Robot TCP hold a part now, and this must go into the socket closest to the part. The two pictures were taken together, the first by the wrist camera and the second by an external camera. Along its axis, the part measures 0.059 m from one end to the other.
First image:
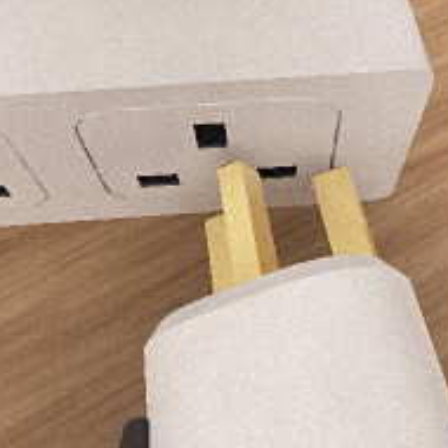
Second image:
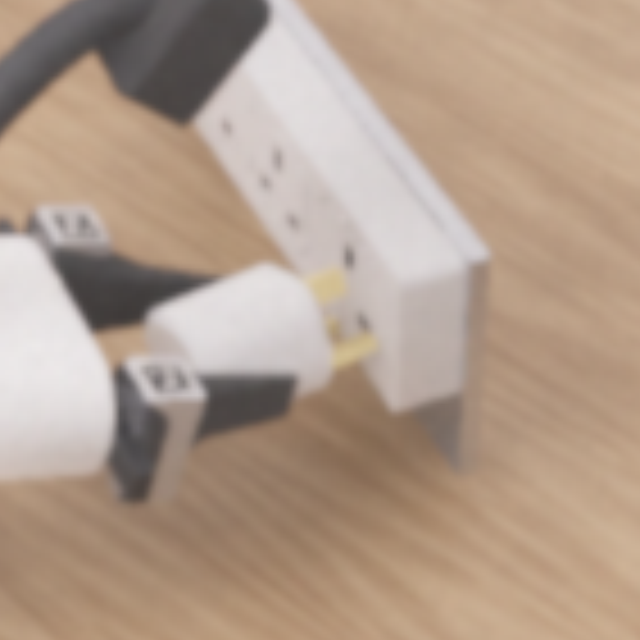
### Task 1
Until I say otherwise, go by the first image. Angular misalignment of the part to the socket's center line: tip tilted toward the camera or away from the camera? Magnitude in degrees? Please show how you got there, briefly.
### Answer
If it were straight, the part would be seen about 70° from end-on
It's seen about 70° from end-on
Its rear end leans 70 - 70 = 0°
=> 0°
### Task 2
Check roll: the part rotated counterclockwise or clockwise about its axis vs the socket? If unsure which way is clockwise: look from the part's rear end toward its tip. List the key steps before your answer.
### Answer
Across its tip, its midline runs from (185, 209) to (330, 151)
Matched to the socket, that would run from (175, 200) to (334, 162)
So it's rolled about 23° counterclockwise
=> Counterclockwise
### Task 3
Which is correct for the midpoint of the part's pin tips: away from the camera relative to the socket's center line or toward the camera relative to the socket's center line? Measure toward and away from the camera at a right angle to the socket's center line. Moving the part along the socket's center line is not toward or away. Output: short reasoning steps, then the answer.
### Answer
The first image: tip at (256, 181), socket at (214, 155)
The second image: tip at (347, 302), socket at (349, 278)
Let g be the gap along the axis, d the offset away from the first image's camera, and s the offset to the right in the first image
s ≈ 7.2 mm
In the first image it looks 4.3 mm out along the axis: 0.92 g + 0.38 d - 0.01 s = 4.3
In the second image it looks 6.8 mm across the axis (down is positive): 0.71 d + 0.7 s = 6.8
Solving: g = 3.7 mm, d = 2.5 mm
=> Away
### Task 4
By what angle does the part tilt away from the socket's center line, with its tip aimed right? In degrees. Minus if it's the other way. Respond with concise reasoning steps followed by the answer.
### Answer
Tip at (256, 181)
30 mm back along its center line: (303, 413)
If it were straight, that would be at (269, 419)
The difference has a component of 34.3 px right
At about 7.47 px/mm, that's 34.3 / 7.47 = 4.6 mm
Its rear end leans asin(4.6 / 30) = 9° that way, so its tip points left
=> -9
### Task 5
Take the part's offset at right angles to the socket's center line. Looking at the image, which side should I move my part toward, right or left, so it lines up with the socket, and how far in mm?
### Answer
Left, 7.2 mm
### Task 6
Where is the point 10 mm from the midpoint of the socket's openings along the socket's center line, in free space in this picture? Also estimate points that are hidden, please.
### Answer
(214, 218)
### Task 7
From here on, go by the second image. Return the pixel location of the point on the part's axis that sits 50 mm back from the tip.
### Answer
(204, 364)
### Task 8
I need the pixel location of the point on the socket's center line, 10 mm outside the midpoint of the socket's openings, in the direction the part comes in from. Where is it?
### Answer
(319, 286)
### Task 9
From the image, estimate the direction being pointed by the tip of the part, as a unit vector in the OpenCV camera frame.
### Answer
[0.81, -0.40, 0.44]
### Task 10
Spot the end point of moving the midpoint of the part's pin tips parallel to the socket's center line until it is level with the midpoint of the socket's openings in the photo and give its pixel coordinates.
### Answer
(359, 299)
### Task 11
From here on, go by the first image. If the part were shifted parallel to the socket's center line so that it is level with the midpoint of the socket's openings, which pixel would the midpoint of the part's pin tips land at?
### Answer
(255, 158)
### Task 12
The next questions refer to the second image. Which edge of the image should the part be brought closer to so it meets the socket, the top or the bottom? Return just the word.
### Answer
top
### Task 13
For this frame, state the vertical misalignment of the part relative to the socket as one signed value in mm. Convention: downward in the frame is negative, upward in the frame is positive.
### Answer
-6.8 mm
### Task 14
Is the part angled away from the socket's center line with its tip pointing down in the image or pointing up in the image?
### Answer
Up
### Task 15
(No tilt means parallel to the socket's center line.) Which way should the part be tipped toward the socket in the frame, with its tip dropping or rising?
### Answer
dropping
